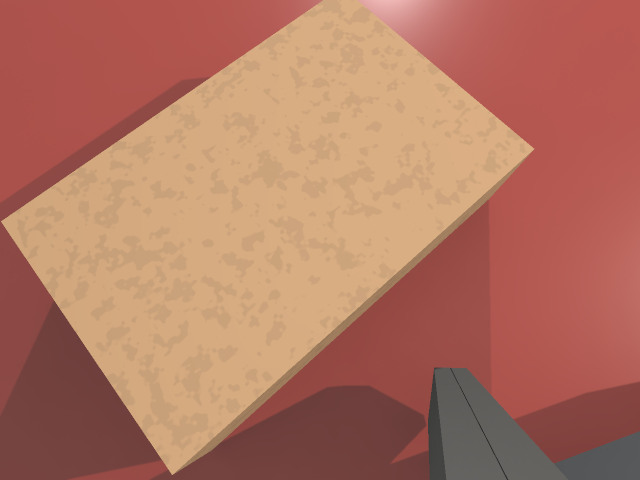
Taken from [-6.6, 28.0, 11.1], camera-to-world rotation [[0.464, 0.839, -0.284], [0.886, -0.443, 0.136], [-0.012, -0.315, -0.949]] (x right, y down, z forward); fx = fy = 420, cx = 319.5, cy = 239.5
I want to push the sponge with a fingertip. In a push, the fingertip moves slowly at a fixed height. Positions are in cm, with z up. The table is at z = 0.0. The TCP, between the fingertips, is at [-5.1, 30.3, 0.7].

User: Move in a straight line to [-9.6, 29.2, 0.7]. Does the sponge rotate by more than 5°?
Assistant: No

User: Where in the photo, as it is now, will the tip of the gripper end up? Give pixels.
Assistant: [310, 248]

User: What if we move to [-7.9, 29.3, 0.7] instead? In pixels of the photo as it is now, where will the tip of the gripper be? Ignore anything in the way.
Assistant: [346, 303]

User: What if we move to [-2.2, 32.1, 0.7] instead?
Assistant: [585, 474]

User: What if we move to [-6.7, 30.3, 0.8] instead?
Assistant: [407, 328]
